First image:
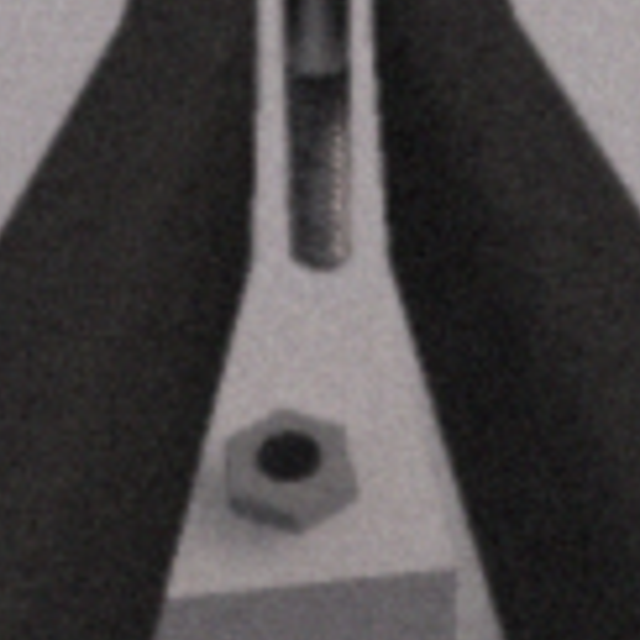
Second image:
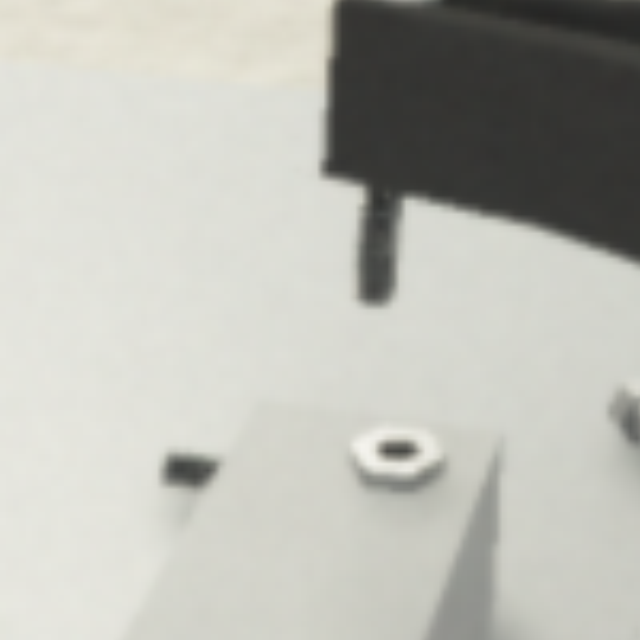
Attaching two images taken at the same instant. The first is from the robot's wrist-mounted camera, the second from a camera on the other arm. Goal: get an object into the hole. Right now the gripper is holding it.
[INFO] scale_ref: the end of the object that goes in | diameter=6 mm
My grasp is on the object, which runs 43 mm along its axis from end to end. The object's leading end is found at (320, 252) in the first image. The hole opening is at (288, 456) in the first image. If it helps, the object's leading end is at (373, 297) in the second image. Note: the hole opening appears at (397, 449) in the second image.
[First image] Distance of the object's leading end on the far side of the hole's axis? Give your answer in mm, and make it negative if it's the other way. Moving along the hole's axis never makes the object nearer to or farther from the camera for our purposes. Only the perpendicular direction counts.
5
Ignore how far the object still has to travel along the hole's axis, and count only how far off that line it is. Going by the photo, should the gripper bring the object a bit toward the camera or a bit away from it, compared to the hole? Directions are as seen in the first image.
A bit toward the camera, 5 mm.
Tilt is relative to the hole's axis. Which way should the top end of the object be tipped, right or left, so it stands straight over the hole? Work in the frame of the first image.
It should be tipped left.
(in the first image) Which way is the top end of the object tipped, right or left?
It's tipped right.
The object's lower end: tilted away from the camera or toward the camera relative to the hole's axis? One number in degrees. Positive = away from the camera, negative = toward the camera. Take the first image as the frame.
3
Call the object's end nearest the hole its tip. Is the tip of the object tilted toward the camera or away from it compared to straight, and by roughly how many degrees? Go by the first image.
Away from the camera, 3°
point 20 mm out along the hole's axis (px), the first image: (274, 295)
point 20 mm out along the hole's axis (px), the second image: (399, 321)
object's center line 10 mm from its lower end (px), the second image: (378, 229)
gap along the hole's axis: 20 mm
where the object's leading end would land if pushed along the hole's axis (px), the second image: (372, 428)
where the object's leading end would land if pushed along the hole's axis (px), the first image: (331, 416)
